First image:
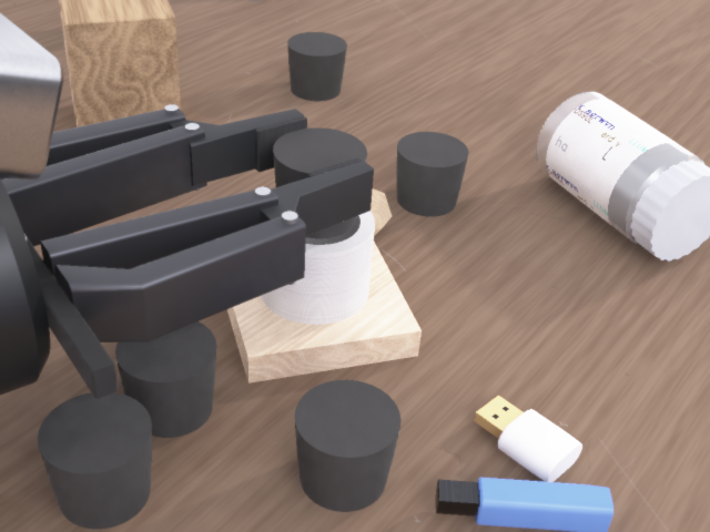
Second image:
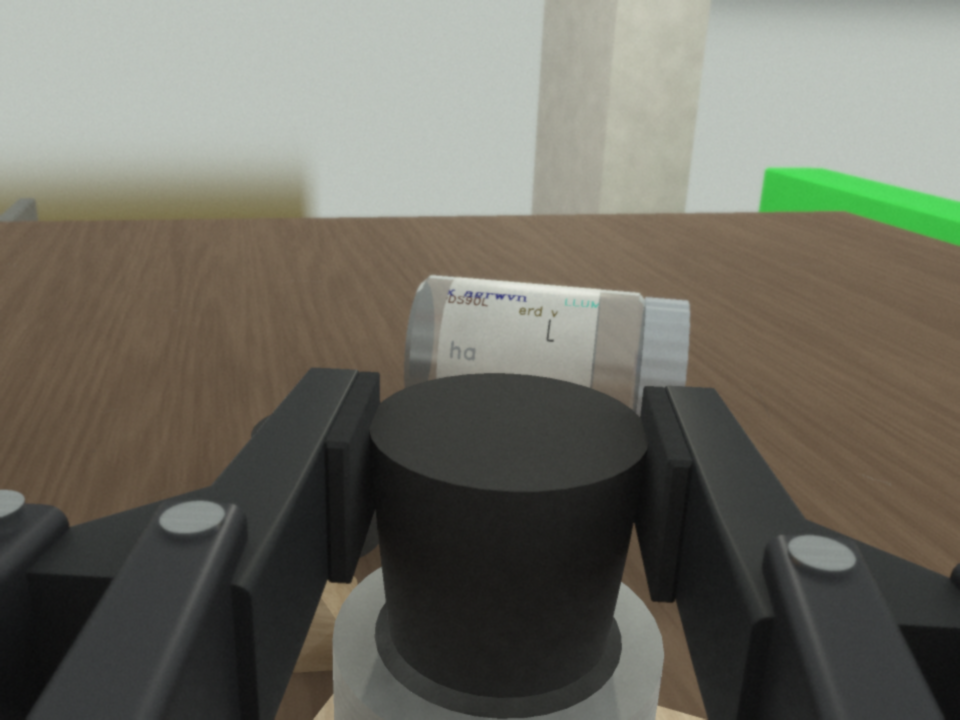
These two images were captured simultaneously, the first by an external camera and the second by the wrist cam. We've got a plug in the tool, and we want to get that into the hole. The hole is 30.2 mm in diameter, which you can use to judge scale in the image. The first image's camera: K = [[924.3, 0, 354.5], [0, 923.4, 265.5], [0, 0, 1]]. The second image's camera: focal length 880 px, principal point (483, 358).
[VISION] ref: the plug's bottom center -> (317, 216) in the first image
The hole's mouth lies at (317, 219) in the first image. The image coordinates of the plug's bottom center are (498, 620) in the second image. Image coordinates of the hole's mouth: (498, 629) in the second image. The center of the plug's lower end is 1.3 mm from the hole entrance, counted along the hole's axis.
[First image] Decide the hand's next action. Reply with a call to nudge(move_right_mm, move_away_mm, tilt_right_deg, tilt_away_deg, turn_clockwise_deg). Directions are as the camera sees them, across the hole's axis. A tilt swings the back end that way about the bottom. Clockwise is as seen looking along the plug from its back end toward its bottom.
nudge(0.0, 0.0, 0, 0, 0)
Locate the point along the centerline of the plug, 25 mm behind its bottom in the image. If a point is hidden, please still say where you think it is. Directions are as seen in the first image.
(320, 153)
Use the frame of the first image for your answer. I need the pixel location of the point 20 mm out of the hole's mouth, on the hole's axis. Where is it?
(319, 170)
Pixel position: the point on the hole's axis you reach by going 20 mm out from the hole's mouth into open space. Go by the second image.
(506, 484)
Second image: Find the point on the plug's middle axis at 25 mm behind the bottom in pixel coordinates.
(508, 435)
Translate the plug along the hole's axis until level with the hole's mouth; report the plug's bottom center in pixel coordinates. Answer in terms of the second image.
(498, 628)
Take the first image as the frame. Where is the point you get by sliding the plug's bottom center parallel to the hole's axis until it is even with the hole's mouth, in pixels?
(317, 219)
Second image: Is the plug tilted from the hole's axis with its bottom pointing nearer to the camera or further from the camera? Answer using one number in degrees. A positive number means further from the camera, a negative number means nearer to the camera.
0
